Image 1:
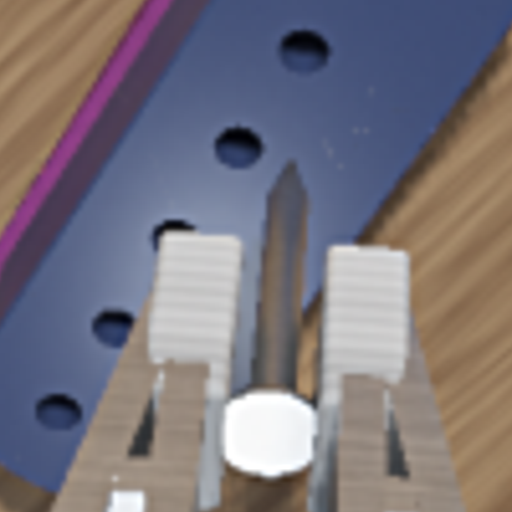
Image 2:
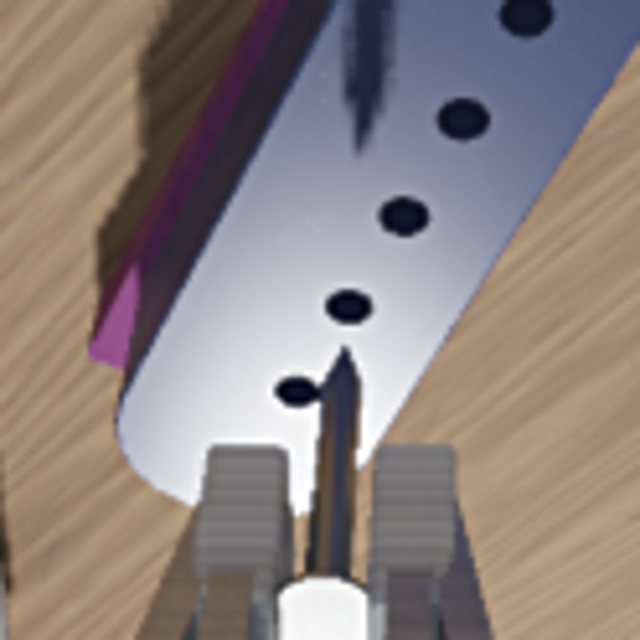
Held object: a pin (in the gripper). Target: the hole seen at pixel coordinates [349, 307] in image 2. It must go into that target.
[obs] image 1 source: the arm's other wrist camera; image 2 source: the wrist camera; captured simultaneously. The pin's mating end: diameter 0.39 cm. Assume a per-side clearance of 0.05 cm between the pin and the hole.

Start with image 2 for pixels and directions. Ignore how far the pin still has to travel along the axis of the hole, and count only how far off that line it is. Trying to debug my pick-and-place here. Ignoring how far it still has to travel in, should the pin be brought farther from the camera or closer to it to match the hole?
Farther
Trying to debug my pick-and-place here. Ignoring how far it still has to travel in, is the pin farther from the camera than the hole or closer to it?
Closer
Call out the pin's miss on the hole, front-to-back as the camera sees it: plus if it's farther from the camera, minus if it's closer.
-5.4 mm
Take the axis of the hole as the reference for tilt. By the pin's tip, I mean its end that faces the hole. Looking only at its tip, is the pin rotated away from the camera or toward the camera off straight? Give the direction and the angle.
Away from the camera, 5.8°
